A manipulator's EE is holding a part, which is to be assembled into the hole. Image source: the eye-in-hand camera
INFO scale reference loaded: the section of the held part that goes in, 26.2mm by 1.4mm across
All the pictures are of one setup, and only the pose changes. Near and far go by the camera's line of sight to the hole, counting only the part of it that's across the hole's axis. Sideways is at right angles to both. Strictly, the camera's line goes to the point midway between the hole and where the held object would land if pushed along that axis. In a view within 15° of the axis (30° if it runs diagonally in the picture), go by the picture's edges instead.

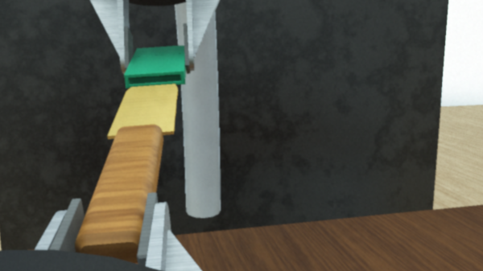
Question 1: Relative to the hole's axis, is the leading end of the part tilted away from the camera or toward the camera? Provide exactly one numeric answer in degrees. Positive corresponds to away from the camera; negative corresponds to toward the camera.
0

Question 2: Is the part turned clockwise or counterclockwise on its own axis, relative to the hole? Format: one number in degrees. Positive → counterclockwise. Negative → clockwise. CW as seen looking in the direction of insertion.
0

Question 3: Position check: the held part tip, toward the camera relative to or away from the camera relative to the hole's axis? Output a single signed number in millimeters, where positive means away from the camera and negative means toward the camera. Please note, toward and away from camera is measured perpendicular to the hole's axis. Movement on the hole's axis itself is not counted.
0.0

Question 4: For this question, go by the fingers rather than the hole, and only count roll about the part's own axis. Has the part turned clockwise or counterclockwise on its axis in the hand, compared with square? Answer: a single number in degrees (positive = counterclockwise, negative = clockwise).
0

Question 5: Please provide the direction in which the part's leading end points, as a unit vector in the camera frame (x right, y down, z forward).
[-0.06, -0.37, 0.93]

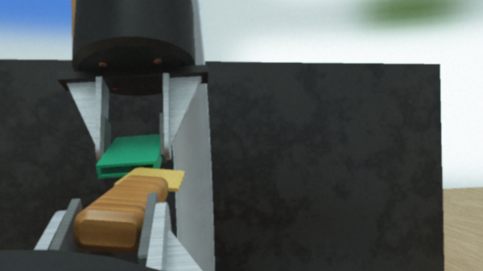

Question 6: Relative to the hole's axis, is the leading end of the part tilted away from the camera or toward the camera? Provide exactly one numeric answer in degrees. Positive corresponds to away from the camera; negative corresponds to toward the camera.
10

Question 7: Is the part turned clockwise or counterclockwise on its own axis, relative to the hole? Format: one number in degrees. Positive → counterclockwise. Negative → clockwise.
-9

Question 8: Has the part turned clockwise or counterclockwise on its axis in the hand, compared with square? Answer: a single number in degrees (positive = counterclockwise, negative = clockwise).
-9

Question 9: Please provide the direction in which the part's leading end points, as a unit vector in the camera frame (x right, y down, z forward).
[-0.04, 0.00, 1.00]

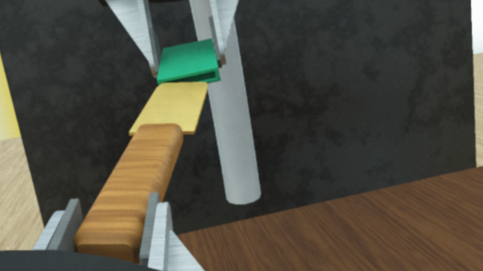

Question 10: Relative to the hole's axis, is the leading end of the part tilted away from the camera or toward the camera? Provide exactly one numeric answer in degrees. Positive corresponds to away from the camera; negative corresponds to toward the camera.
1

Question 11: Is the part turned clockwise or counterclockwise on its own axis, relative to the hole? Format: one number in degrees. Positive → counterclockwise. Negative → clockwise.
-8

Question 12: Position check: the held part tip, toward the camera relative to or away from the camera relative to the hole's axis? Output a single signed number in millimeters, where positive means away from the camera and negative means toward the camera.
0.8

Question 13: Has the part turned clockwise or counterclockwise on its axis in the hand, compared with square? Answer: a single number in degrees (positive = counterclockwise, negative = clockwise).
0

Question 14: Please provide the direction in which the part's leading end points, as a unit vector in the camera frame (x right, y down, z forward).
[0.07, -0.38, 0.92]

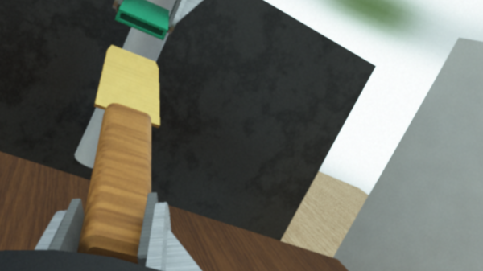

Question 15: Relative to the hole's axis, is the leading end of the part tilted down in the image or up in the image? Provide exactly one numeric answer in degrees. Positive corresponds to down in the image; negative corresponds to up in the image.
-6

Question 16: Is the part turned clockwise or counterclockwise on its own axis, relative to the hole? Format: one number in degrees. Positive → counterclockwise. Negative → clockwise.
0

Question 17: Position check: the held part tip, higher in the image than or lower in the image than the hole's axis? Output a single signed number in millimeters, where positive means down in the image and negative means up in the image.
0.4

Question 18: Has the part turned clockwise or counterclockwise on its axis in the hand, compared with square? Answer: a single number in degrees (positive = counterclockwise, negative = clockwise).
-29

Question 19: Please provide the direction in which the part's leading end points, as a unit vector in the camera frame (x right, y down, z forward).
[-0.13, -0.50, 0.86]

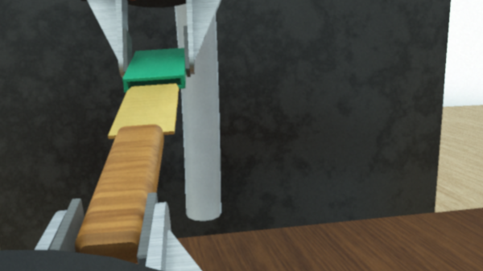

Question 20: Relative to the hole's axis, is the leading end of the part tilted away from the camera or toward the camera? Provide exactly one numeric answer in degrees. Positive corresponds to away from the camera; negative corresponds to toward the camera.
0

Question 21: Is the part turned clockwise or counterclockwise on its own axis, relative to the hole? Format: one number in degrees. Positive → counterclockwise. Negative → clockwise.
0

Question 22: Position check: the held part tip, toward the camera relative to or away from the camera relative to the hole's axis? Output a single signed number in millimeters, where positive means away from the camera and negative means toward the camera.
-0.3

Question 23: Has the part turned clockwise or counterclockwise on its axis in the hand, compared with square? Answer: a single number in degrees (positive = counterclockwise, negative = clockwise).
0

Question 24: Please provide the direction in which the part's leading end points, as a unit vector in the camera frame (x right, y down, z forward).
[-0.06, -0.37, 0.93]

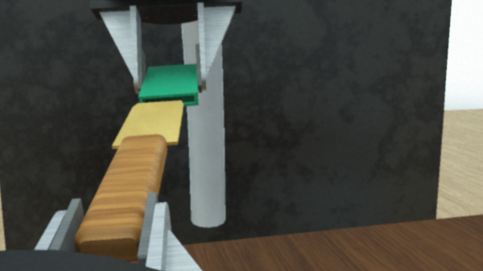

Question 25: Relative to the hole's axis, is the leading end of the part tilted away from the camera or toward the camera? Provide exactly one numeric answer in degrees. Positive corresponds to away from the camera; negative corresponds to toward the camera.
4

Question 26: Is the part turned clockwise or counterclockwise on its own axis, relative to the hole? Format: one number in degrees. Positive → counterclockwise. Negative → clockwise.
0

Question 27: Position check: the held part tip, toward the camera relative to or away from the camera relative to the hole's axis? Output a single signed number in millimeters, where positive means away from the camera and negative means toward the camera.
-2.1

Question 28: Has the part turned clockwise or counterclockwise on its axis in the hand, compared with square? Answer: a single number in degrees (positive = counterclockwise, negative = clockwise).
0

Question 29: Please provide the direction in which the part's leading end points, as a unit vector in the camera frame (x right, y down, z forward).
[-0.04, -0.30, 0.95]

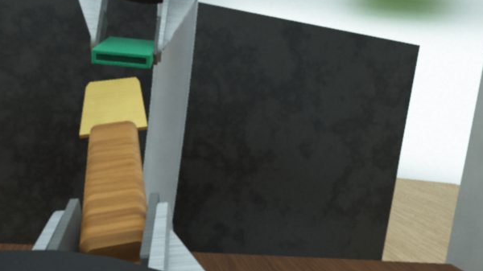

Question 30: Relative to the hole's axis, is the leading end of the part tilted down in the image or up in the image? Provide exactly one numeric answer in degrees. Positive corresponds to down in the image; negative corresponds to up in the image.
-7

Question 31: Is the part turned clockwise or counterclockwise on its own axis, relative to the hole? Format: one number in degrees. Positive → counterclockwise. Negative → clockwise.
10

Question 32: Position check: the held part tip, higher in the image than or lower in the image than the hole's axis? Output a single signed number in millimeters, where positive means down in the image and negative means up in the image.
6.6

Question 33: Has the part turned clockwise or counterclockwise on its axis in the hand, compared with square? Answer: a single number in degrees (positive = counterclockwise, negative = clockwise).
-1

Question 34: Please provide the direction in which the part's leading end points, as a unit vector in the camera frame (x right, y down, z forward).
[-0.22, -0.39, 0.89]

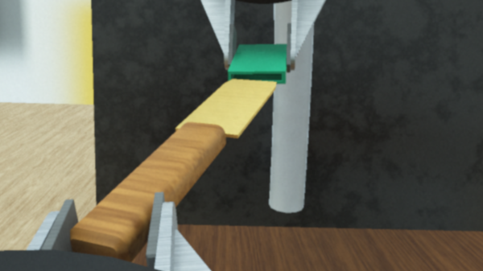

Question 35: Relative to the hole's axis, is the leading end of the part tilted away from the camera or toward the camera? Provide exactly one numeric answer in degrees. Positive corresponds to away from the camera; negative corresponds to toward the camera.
-4

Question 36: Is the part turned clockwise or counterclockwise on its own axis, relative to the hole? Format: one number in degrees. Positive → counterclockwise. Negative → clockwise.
0

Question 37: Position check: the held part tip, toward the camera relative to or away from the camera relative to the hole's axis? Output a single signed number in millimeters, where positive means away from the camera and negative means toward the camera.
-6.9

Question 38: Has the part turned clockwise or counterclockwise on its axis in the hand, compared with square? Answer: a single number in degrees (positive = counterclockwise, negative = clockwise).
0

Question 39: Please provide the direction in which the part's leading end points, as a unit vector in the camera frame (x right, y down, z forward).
[0.35, -0.38, 0.85]
